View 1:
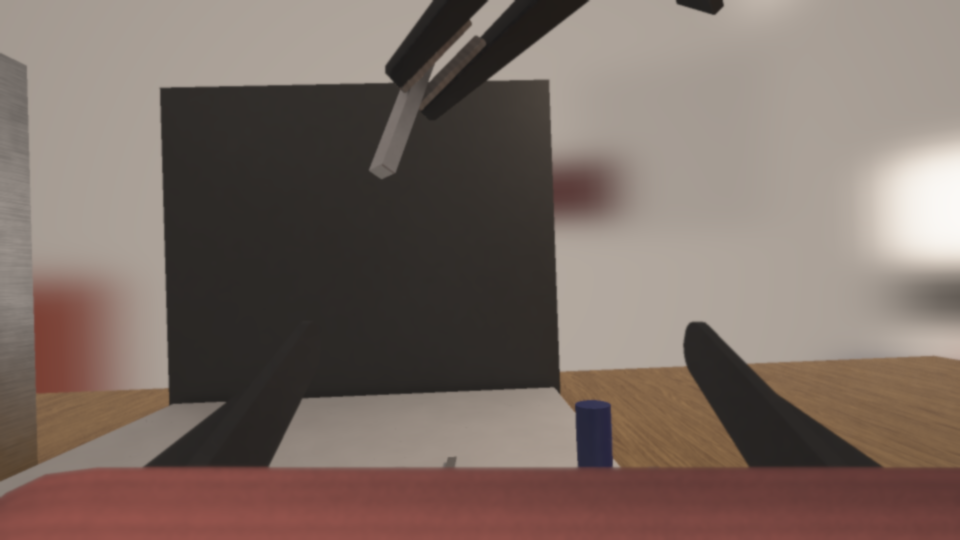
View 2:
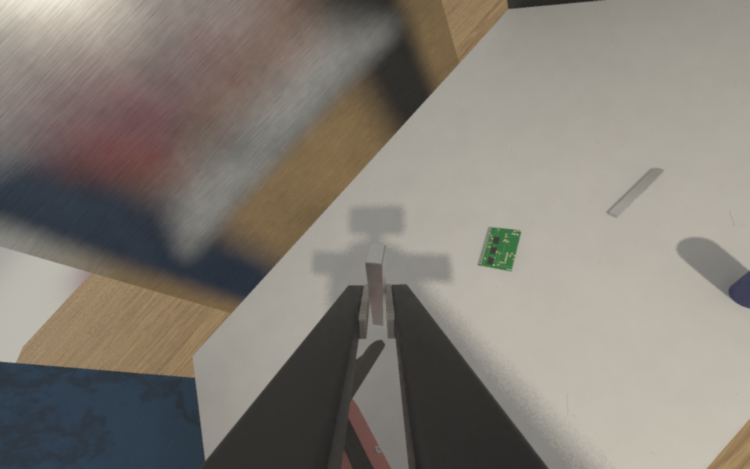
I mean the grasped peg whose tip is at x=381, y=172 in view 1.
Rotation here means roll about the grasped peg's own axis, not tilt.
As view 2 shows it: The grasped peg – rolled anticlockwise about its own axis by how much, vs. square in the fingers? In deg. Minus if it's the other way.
-10.4
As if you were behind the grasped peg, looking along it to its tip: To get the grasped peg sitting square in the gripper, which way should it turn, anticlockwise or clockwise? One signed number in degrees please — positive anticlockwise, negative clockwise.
+10.4
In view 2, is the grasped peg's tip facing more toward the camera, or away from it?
Away
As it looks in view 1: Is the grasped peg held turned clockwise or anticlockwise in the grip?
Anticlockwise
